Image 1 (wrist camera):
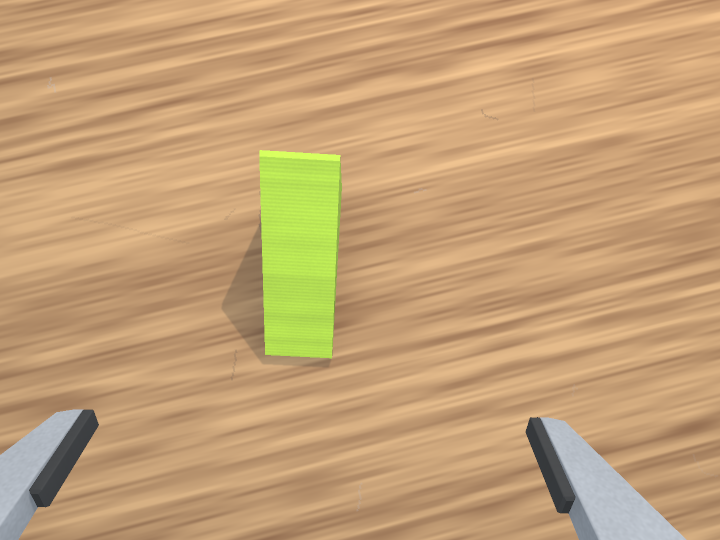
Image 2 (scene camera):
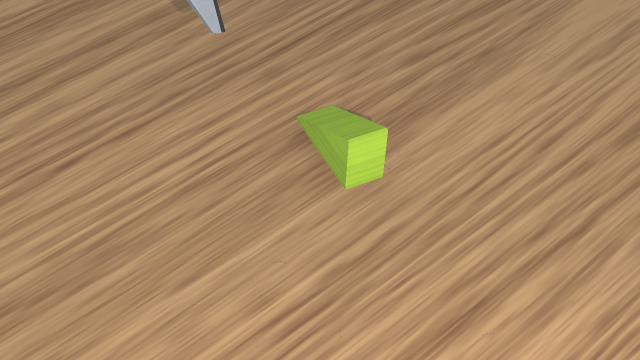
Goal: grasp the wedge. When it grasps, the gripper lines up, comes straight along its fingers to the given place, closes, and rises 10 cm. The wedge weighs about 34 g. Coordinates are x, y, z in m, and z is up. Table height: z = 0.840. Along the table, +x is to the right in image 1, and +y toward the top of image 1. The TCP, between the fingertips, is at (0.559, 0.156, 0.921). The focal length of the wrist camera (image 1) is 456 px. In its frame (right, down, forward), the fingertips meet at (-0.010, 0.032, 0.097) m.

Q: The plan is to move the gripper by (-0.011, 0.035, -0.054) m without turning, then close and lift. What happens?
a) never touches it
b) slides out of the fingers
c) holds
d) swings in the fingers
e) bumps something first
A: a

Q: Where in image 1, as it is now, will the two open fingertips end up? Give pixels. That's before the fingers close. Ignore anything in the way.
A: (156, 270) and (427, 277)
